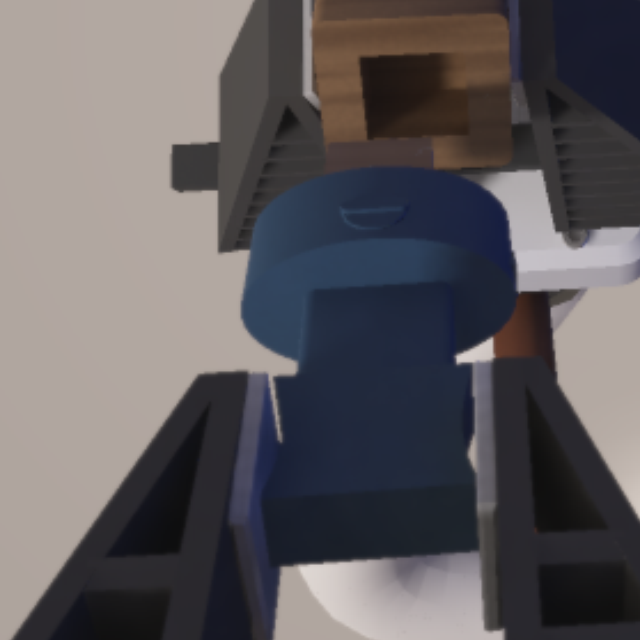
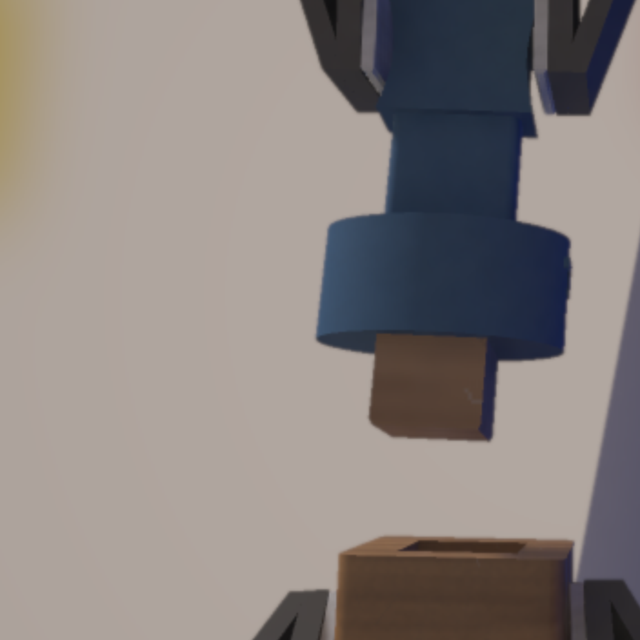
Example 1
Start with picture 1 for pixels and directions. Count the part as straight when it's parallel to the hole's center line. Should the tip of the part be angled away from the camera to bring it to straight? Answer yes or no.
no

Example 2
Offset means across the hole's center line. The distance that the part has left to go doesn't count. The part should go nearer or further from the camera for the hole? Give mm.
Nearer, 3 mm.

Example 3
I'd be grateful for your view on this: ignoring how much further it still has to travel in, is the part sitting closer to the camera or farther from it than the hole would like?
farther

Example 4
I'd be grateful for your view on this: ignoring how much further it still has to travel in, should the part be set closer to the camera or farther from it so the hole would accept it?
closer

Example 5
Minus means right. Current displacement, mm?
3 mm

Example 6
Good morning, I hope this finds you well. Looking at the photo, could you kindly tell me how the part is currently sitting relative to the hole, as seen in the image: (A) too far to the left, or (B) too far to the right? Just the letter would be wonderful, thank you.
A

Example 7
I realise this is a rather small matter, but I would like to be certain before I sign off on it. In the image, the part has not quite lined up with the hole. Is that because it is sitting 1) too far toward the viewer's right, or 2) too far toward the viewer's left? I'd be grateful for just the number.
2
